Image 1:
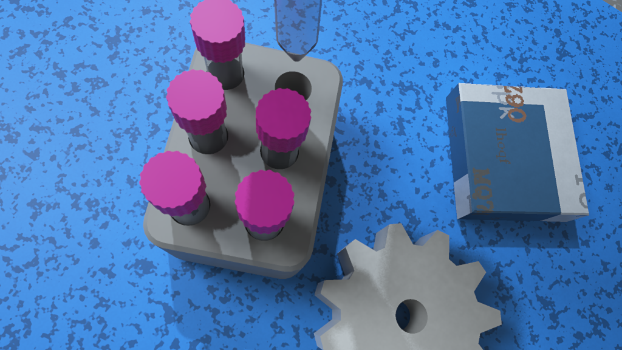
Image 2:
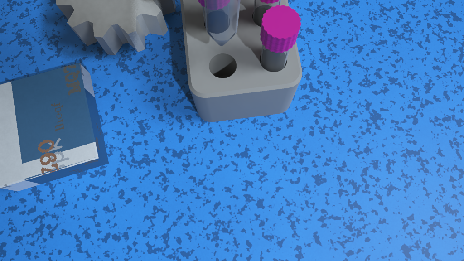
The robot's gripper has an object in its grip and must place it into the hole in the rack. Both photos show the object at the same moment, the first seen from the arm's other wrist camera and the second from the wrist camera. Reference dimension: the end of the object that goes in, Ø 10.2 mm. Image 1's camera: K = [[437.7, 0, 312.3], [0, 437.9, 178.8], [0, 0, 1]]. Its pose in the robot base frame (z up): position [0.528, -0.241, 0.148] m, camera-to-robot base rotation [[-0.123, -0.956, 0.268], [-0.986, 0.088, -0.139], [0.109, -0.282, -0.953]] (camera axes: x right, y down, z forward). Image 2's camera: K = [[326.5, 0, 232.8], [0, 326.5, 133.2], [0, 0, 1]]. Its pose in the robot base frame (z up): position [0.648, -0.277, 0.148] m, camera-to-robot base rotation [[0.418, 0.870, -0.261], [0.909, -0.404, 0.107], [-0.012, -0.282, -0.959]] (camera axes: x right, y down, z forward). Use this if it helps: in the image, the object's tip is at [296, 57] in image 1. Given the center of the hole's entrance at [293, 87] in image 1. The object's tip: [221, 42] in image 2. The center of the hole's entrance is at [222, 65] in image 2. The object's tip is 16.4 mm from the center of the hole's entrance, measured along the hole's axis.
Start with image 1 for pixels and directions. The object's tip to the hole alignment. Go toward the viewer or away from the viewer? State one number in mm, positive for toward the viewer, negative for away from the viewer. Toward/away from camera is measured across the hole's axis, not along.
0

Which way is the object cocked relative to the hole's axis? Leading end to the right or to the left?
right

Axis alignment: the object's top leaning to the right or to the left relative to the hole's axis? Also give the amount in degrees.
left, 4 deg

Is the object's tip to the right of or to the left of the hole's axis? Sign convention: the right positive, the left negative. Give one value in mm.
0
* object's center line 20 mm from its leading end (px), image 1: [298, 5]
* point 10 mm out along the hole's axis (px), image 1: [295, 70]
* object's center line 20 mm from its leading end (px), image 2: [222, 4]
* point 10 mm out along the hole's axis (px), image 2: [221, 52]
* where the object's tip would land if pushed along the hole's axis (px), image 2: [223, 65]
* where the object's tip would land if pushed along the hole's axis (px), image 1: [292, 87]
